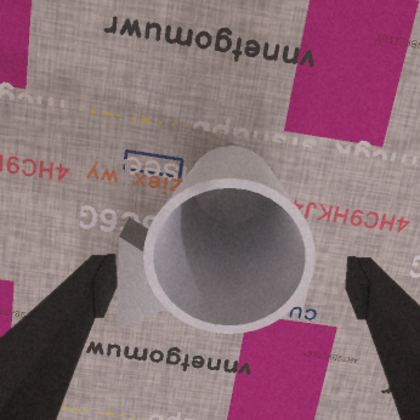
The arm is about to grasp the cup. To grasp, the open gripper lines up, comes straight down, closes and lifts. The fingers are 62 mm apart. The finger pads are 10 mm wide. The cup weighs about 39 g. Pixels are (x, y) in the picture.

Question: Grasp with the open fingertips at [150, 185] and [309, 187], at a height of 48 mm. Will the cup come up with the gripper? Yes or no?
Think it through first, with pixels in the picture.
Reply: Way in: clear.
The fingers overlap it by 23 mm from their tips.
Width at the pads: 50 mm
Once gripped, the pads press on it about 5° from head-on.
Weight: about 39 g
Center of mass: [230, 215], 19 mm horizontally from the middle of where it's gripped
The pads can hold that.
Answer: Yes
